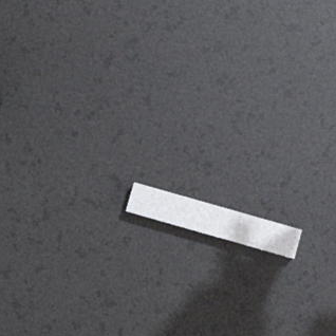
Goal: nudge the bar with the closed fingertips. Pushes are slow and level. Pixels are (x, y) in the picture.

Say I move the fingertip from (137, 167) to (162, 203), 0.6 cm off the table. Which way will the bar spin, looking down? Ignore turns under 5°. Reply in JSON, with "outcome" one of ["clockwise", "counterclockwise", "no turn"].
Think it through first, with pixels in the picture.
In the picture, it goes mostly down.
The center of mass is at (213, 220).
The push's line passes left of the center of mass.
Pushing down, left of the center of mass, turns it counterclockwise.
Answer: {"outcome": "counterclockwise"}
